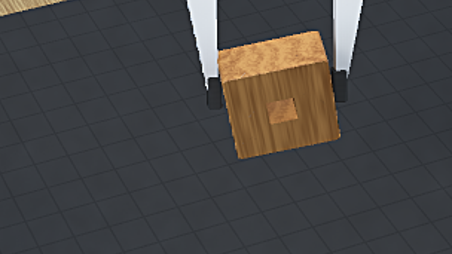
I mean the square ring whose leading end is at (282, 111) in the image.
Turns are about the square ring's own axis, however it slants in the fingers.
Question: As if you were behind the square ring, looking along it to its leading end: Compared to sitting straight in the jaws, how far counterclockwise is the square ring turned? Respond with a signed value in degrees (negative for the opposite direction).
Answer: -11
